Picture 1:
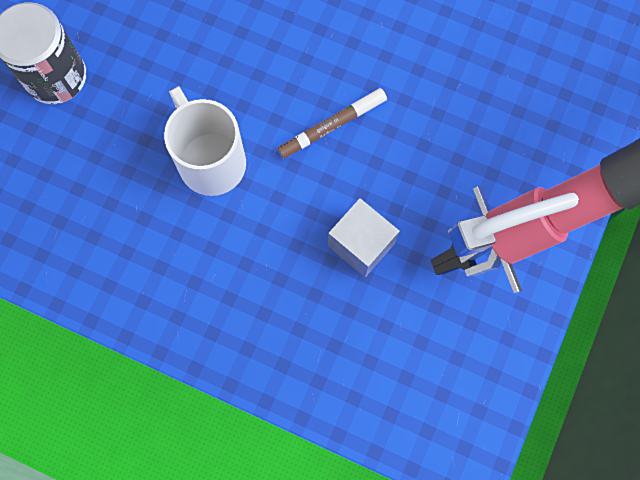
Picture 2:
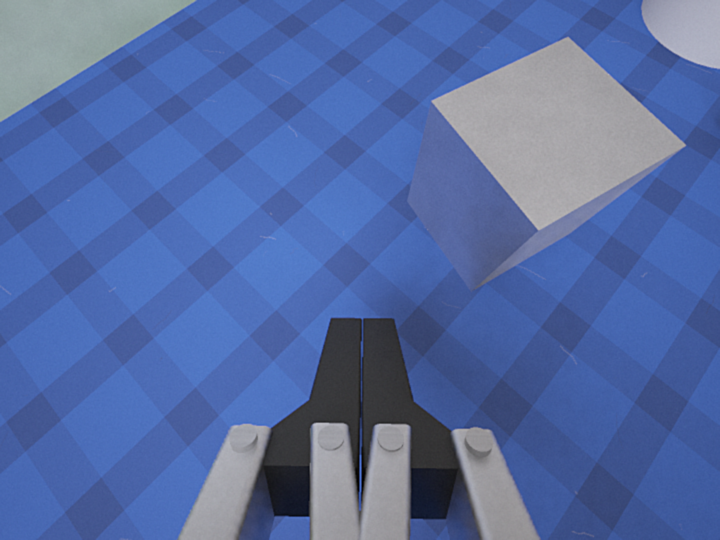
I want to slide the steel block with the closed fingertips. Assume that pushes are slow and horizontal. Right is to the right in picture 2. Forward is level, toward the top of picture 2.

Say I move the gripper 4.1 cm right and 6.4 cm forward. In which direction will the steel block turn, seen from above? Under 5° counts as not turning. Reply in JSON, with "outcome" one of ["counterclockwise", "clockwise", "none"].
{"outcome": "clockwise"}

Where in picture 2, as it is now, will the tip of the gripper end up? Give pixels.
(479, 154)
